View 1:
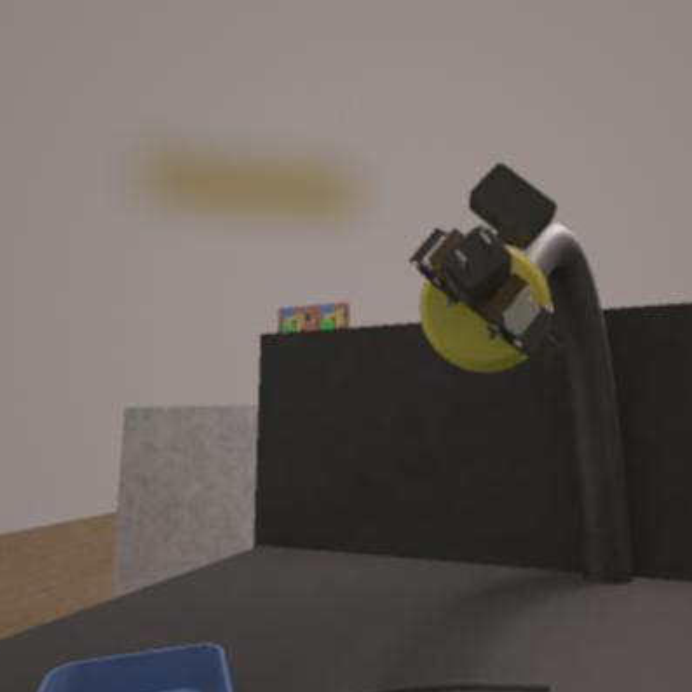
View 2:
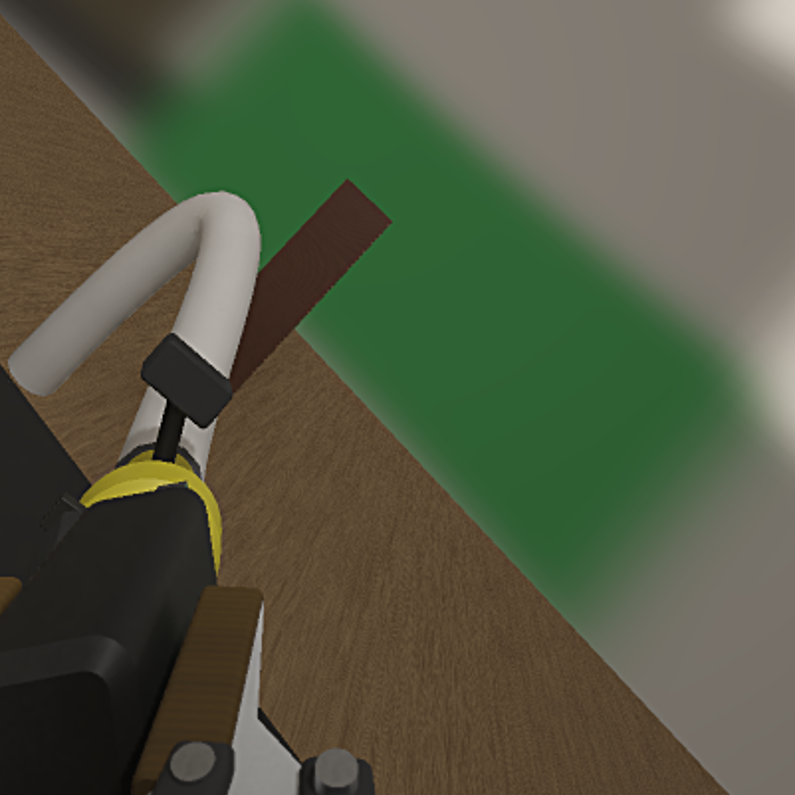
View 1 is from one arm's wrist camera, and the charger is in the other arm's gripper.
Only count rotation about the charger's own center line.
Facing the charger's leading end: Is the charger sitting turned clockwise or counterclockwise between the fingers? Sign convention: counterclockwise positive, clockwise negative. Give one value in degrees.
-12
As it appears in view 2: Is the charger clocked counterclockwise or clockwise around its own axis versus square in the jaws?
counterclockwise
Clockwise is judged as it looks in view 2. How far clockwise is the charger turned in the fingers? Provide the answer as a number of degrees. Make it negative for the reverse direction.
-12
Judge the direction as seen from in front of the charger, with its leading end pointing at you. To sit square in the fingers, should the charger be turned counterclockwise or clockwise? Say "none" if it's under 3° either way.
counterclockwise
